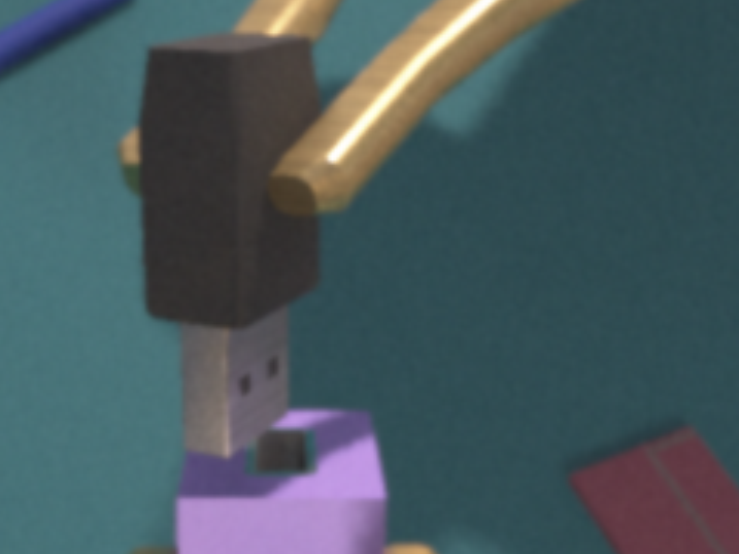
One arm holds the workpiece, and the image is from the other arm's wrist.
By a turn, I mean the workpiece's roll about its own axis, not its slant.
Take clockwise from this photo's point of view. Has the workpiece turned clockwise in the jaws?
no

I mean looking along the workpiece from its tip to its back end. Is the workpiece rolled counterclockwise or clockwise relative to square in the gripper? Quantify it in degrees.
clockwise, 7 deg

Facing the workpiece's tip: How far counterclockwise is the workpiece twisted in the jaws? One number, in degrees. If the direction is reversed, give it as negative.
-7

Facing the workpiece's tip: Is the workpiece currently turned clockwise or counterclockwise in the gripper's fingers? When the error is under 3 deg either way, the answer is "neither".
clockwise
